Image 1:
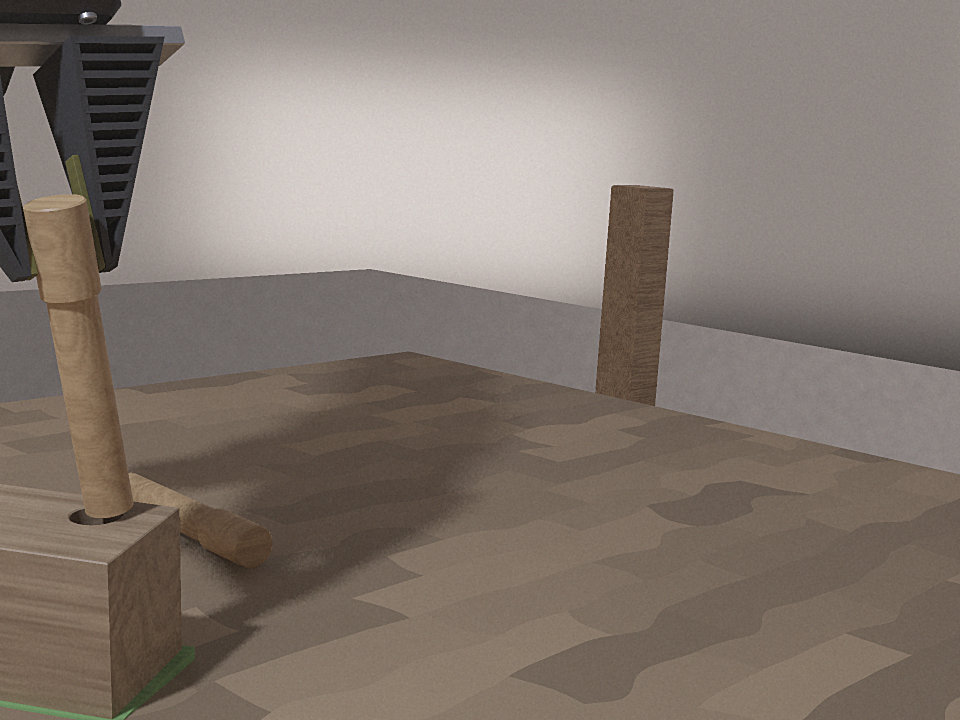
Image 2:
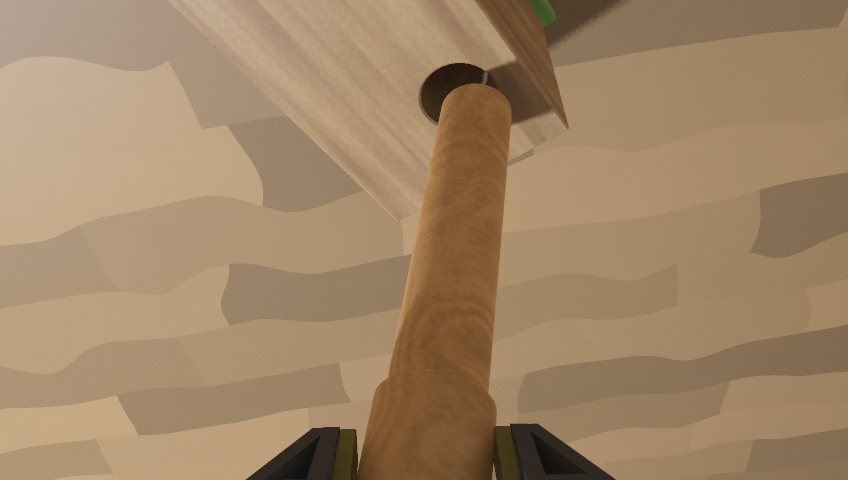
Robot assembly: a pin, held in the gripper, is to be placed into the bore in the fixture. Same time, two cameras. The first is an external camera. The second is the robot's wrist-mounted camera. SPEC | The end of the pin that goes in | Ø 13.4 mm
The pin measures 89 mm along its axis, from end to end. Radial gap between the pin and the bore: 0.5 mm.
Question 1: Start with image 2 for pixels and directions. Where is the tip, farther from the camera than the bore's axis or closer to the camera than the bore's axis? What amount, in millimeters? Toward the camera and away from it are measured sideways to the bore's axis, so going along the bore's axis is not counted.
Farther, 2 mm
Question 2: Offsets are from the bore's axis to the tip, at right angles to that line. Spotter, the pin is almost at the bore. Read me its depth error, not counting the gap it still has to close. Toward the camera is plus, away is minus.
-2 mm
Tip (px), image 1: [109, 507]
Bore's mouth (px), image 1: [95, 515]
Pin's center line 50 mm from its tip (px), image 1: [79, 342]
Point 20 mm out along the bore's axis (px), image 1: [93, 448]
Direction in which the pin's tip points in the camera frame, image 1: [0.06, 0.93, 0.36]
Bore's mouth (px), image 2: [458, 97]
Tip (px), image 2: [476, 113]
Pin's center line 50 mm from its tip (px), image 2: [447, 320]
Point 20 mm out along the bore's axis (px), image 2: [464, 164]
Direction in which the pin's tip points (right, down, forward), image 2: [0.13, -0.71, 0.69]
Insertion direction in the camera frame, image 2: [-0.02, -0.71, 0.71]
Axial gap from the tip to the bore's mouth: 2 mm
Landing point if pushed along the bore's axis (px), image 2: [475, 106]
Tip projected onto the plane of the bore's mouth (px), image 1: [109, 514]
